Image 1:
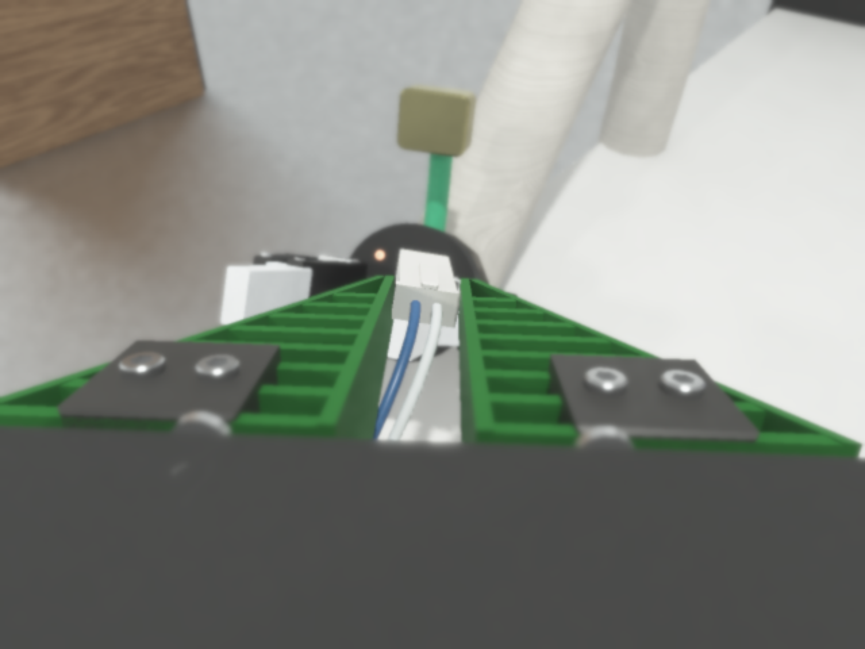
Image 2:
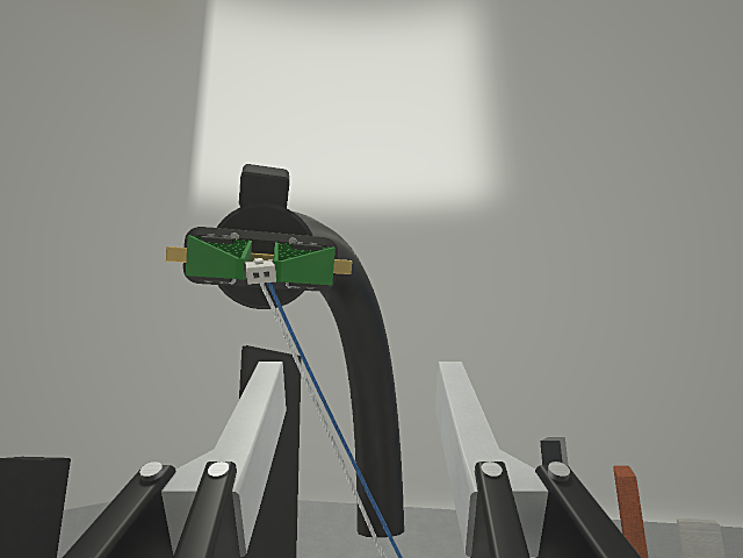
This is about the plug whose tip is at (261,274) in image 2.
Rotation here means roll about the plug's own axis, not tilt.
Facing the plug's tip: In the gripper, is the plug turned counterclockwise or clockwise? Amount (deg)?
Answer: 9° counterclockwise
